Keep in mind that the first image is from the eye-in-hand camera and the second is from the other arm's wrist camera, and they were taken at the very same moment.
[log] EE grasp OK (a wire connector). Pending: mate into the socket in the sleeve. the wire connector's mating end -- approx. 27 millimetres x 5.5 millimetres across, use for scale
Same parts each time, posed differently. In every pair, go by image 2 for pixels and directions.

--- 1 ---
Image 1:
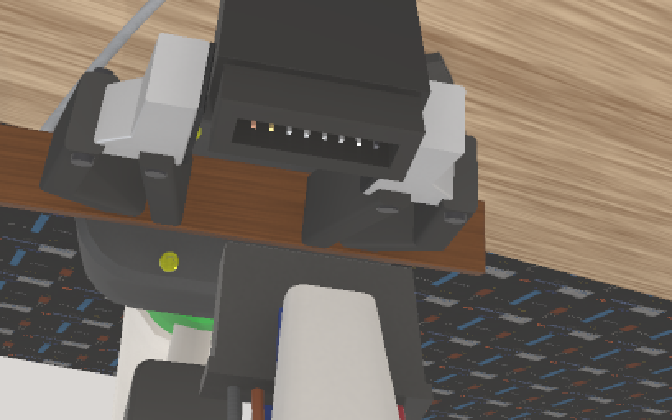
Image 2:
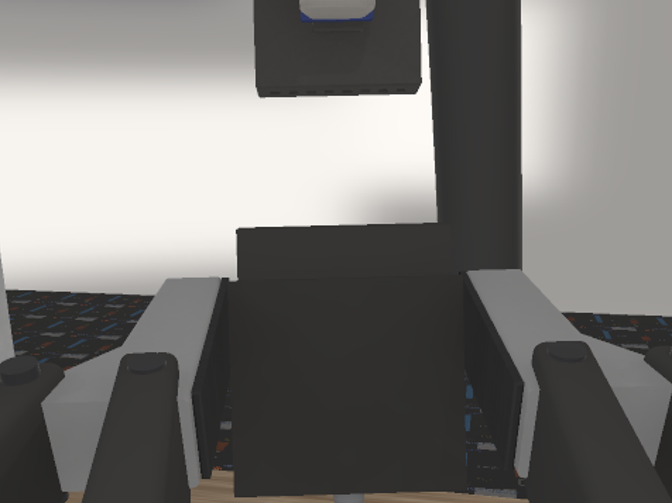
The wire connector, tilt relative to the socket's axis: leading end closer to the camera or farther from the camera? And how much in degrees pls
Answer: 0°
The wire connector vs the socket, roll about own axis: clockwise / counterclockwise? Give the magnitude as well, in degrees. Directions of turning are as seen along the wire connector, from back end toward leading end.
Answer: 0°
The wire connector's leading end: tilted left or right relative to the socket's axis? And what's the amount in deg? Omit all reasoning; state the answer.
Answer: 0°
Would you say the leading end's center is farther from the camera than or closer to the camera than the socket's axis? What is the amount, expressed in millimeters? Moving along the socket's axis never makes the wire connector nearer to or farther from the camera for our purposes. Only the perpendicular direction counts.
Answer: 0 mm
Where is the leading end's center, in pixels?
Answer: (338, 91)
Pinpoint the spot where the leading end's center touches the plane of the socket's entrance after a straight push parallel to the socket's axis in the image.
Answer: (341, 228)
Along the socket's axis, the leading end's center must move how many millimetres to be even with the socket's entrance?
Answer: 23 mm

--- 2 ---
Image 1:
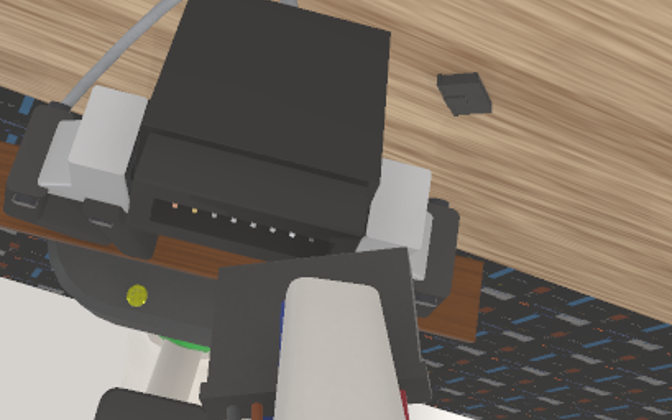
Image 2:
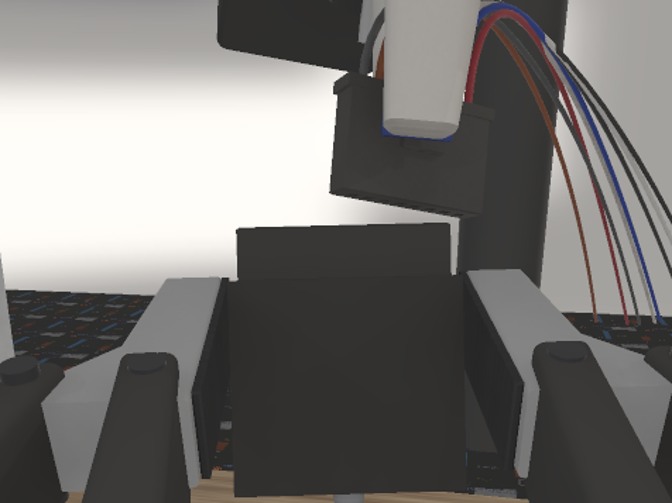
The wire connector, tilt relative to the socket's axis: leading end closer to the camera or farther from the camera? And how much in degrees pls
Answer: 4° closer
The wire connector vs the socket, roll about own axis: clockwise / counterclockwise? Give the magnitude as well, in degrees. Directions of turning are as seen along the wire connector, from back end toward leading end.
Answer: 24° counterclockwise
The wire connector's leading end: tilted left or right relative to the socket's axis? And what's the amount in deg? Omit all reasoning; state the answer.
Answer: 6° left
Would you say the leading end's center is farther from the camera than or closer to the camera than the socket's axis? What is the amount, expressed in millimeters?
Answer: 3 mm farther
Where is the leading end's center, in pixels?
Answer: (407, 205)
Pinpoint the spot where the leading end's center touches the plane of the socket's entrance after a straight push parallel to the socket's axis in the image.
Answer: (407, 228)
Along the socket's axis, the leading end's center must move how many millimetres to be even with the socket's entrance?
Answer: 4 mm

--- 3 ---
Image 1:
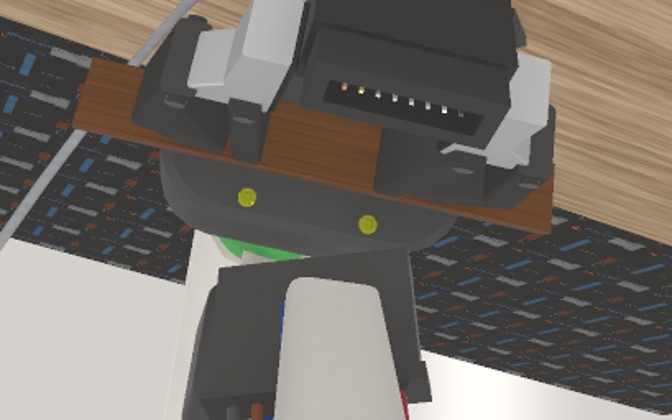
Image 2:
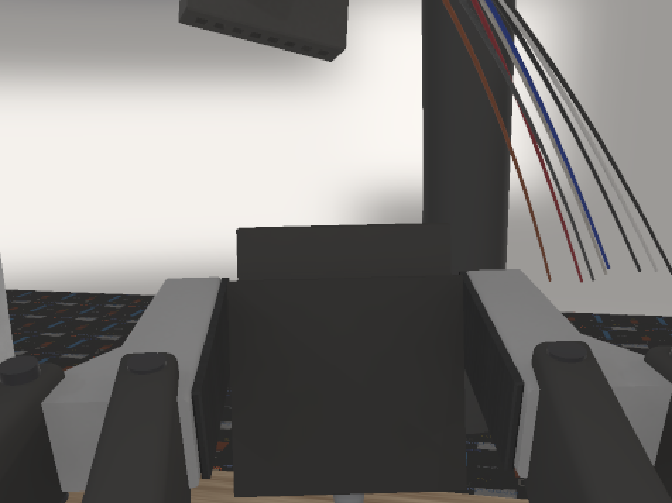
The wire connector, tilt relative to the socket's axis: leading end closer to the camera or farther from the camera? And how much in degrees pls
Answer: 6° closer
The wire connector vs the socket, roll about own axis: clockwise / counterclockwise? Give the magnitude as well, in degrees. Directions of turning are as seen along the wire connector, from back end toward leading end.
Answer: 24° counterclockwise
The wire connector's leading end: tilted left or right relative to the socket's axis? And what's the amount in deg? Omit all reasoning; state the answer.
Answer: 5° left
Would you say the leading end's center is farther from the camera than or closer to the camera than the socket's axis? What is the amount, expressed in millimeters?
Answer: 2 mm closer
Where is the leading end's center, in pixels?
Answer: (264, 37)
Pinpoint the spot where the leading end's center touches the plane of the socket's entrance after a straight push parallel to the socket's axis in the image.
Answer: (270, 229)
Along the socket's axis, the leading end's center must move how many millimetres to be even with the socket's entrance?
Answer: 31 mm

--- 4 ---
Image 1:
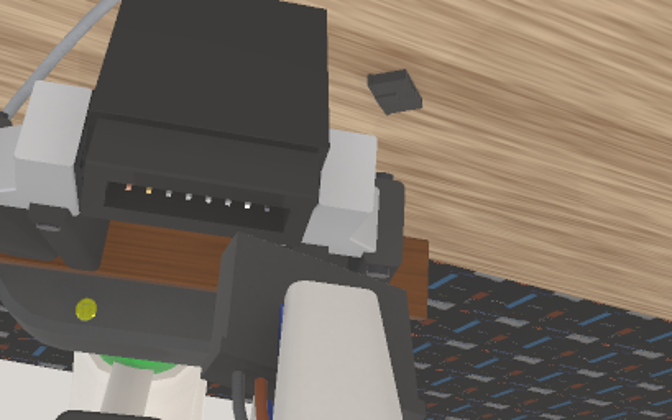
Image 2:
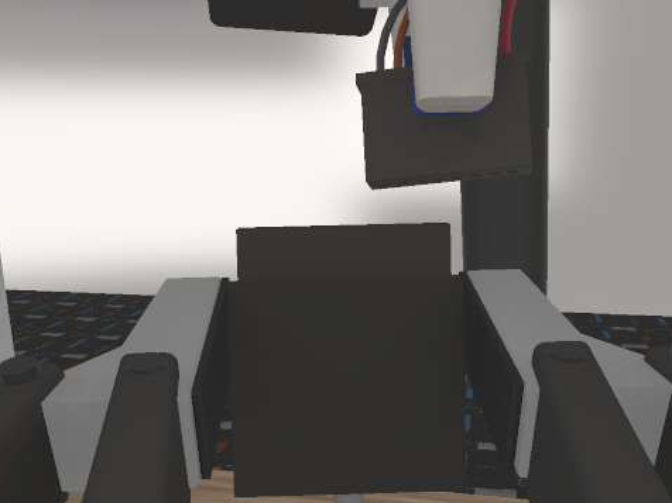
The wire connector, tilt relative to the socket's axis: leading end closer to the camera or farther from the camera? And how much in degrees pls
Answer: 4° closer
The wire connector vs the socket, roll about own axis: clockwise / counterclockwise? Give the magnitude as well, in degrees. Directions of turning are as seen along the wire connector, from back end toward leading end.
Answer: 14° clockwise
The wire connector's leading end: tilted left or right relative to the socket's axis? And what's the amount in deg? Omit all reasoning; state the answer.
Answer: 2° right
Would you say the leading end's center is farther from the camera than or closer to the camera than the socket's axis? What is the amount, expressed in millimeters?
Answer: 2 mm farther
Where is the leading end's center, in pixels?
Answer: (447, 178)
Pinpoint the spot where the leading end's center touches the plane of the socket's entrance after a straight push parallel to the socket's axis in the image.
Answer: (448, 226)
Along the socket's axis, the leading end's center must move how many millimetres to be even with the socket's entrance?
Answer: 8 mm
